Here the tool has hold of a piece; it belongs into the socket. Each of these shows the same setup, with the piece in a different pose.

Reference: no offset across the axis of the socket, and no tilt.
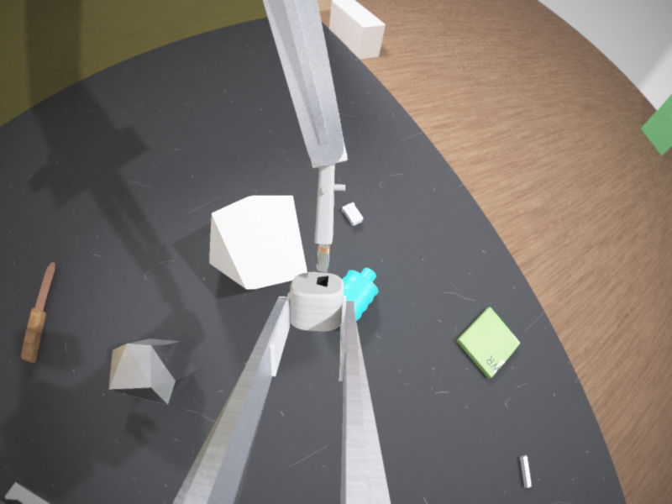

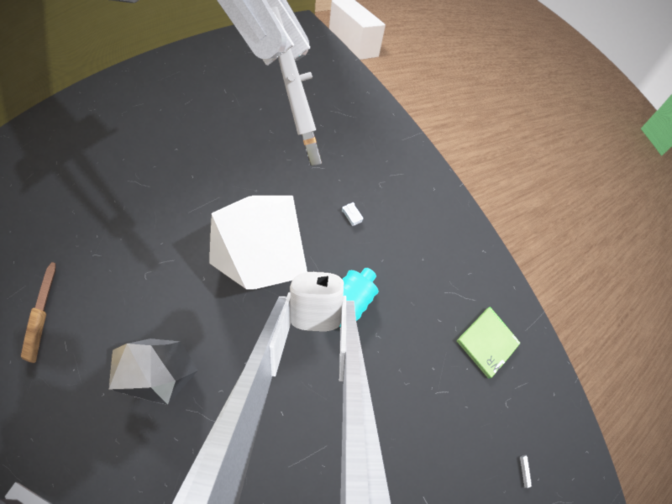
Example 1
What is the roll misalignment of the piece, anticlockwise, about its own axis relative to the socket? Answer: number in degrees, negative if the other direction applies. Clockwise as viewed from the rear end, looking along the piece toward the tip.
6

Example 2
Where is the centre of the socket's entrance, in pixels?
(322, 280)

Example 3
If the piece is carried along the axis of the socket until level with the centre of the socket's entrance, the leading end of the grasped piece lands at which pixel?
(312, 280)

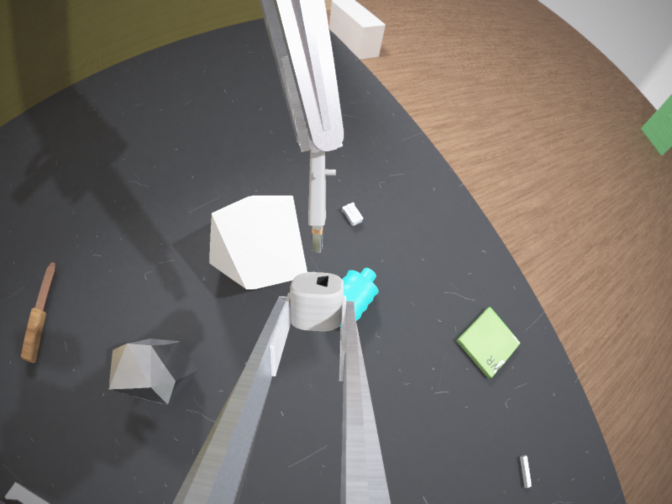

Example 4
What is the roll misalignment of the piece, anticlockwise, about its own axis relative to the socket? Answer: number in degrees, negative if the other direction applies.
1

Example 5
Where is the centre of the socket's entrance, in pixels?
(322, 280)

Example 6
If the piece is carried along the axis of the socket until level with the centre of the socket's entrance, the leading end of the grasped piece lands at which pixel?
(316, 271)

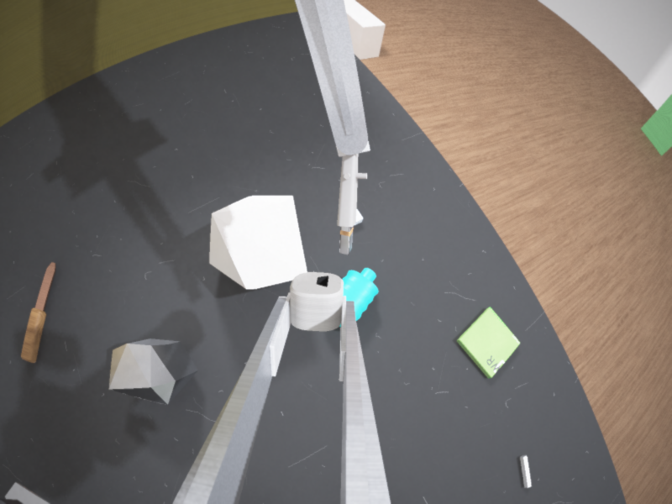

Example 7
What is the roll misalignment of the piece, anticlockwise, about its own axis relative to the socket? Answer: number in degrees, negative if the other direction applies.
-8

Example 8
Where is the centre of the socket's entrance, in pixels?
(322, 280)

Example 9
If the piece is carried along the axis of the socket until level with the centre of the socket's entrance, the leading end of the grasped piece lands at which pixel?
(344, 271)

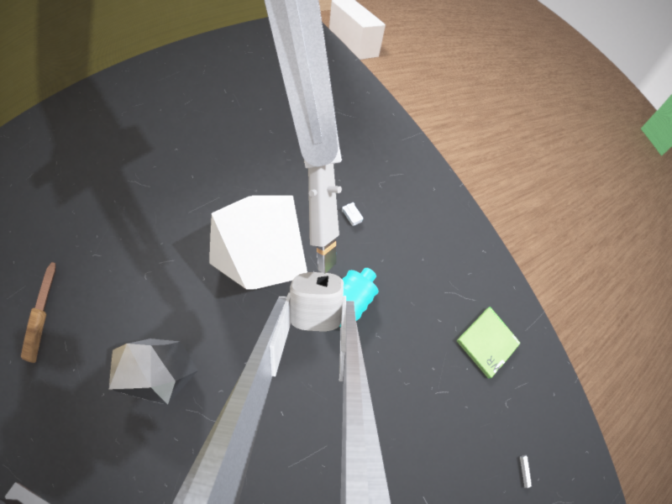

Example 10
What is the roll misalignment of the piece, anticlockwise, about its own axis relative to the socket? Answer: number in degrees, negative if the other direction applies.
-24

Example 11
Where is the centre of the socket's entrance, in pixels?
(322, 280)

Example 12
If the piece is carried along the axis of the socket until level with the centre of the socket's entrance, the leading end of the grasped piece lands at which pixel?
(325, 280)

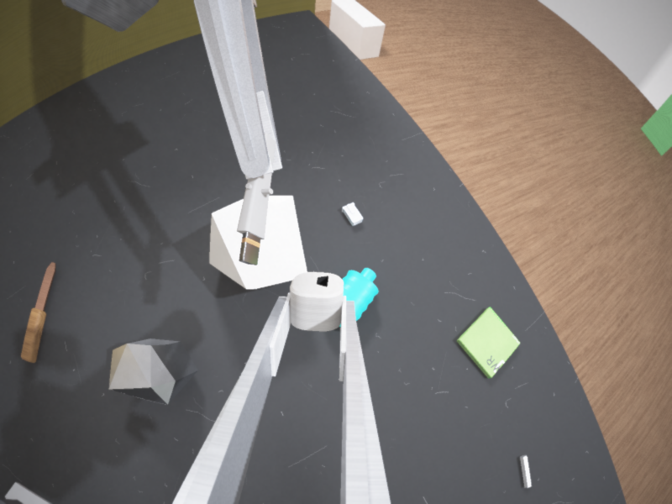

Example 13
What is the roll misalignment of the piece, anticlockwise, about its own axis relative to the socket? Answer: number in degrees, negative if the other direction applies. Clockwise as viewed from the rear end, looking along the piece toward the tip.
-21

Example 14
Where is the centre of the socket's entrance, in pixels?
(322, 280)

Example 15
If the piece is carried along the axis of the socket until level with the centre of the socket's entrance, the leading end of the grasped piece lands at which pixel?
(247, 271)
